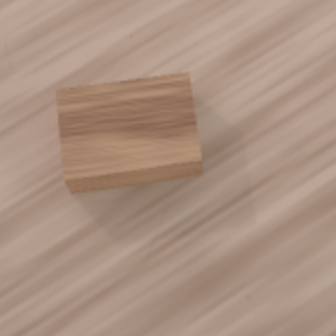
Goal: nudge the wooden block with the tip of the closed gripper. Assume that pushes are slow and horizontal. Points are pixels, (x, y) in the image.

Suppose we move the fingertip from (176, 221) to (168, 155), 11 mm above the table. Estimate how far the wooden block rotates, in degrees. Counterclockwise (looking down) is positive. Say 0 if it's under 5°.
17
